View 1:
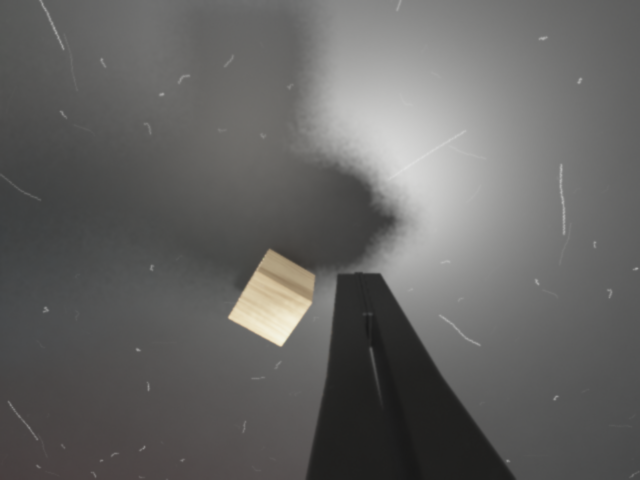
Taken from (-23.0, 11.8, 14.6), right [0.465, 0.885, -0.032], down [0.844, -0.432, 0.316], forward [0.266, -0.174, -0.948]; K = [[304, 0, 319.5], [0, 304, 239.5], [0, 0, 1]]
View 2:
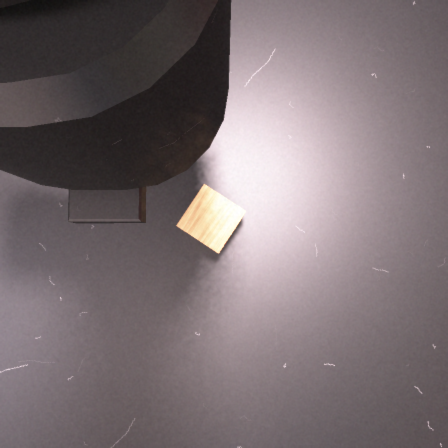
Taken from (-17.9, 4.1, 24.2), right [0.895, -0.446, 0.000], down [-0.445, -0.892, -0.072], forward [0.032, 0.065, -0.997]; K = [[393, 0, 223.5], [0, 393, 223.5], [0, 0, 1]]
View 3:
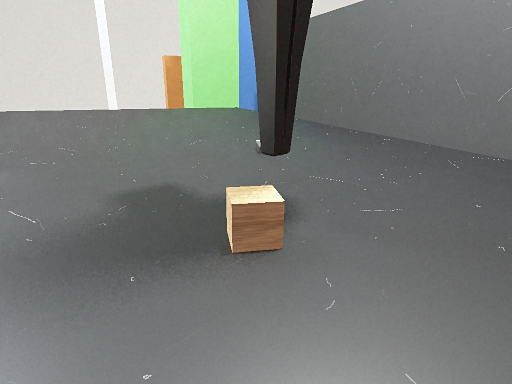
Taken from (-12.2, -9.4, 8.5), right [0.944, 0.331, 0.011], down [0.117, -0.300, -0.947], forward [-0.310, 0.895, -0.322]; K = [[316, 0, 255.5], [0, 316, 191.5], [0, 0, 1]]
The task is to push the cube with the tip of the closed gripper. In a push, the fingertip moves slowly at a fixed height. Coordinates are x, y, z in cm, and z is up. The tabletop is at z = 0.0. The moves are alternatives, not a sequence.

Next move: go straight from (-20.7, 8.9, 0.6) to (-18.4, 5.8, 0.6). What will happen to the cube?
It slides, and turns counterclockwise by about 40° (seen from above).

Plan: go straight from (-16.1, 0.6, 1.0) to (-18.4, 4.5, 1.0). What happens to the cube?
It slides, and turns clockwise by about 25° (seen from above).

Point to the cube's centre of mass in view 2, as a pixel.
(212, 220)
